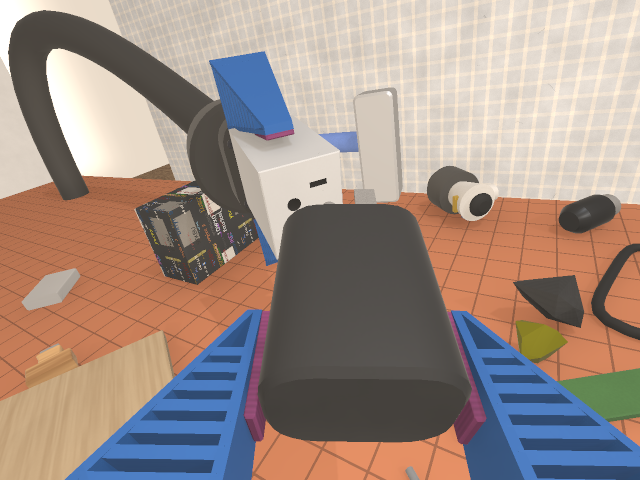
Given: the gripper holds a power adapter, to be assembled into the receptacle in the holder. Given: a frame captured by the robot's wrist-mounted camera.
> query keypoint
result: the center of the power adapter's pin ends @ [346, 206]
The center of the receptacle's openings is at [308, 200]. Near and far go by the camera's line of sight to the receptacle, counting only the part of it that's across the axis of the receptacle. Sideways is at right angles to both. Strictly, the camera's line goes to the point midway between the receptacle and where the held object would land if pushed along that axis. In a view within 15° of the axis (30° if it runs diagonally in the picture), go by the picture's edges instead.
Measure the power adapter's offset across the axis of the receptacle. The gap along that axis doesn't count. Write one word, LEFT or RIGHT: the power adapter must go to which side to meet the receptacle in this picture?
LEFT
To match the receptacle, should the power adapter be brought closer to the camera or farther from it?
Farther
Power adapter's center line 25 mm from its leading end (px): [350, 259]
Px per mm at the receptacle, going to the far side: 2.1
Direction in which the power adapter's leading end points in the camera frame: [0.02, -0.66, 0.75]
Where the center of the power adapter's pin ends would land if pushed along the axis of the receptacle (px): [317, 177]
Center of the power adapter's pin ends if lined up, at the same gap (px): [335, 232]
